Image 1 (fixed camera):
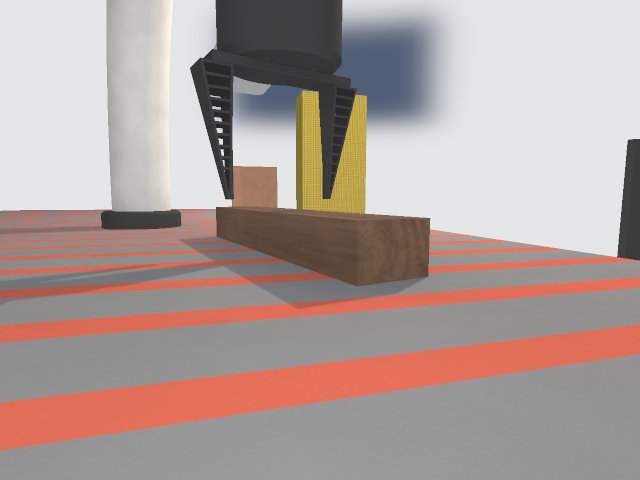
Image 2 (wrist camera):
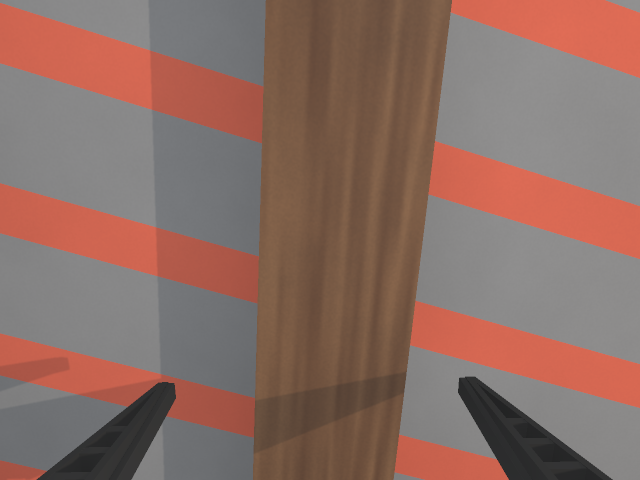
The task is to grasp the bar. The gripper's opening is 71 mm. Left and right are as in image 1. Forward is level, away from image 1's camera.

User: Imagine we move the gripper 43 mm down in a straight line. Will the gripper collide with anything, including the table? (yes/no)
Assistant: yes
